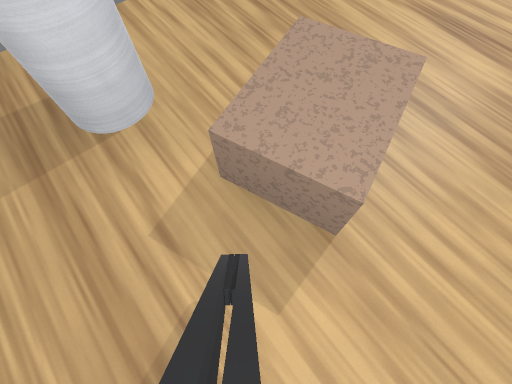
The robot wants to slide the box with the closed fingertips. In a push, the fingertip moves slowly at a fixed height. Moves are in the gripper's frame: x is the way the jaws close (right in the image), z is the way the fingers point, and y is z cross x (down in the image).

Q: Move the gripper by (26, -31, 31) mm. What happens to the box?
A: It slides along with almost no turn.

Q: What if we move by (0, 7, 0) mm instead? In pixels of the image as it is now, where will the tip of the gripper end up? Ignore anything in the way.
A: (235, 274)

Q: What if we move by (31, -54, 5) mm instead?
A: (309, 132)
